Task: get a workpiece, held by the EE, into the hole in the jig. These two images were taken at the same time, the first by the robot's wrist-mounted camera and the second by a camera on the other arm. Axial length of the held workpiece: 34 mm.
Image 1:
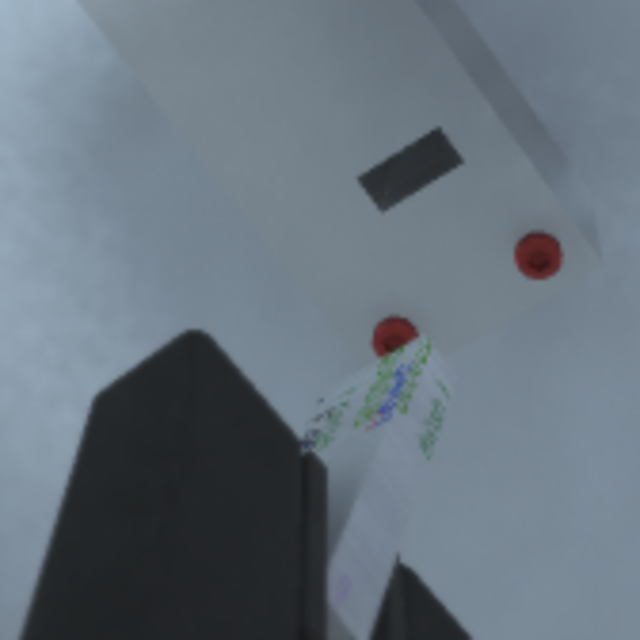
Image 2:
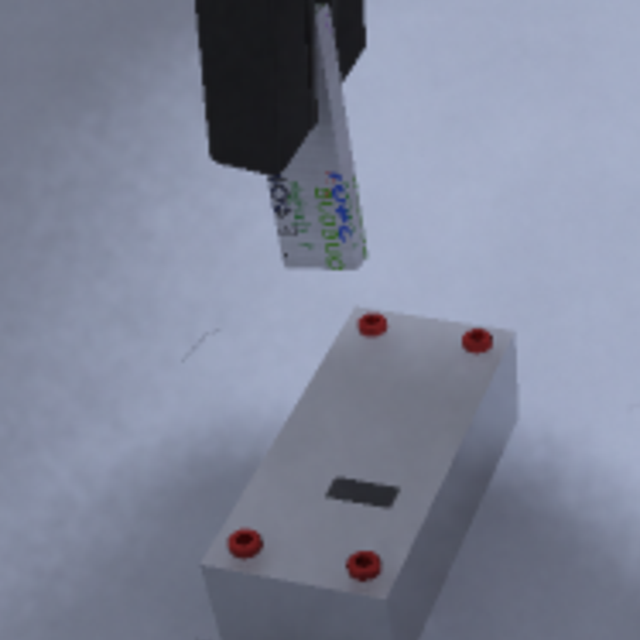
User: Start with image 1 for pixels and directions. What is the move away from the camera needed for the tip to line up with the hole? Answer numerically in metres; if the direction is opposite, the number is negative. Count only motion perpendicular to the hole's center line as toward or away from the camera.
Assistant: -0.0001
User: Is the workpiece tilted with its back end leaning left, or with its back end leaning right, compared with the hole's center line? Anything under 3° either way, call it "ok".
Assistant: Left
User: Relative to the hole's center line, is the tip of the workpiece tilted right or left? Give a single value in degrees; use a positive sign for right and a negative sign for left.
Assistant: 10
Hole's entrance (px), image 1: (410, 170)
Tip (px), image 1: (389, 385)
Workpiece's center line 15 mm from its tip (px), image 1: (347, 483)
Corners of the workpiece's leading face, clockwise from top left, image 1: (322, 392), (424, 333), (457, 379), (354, 436)
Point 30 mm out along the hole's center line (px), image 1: (398, 304)
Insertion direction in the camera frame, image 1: [0.06, -0.33, 0.94]
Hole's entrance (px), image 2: (362, 492)
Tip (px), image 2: (326, 262)
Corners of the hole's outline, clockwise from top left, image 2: (335, 476), (401, 487), (390, 508), (324, 497)
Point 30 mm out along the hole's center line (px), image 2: (339, 341)
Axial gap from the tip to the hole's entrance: 0.0436 m
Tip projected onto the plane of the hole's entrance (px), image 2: (361, 492)
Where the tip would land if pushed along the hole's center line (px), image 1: (408, 170)
